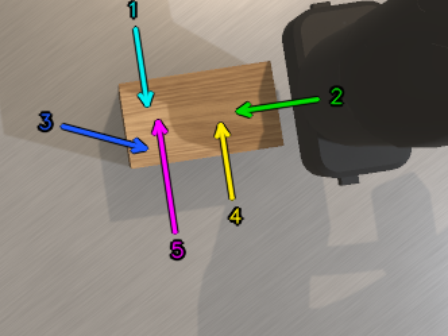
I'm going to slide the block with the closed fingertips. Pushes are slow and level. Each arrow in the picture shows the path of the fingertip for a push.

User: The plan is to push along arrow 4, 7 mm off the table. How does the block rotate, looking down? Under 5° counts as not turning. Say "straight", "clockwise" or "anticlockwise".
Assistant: anticlockwise

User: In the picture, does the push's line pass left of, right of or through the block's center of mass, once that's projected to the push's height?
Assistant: Right of it

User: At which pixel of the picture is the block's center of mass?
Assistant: (195, 116)

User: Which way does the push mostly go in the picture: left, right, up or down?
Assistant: up
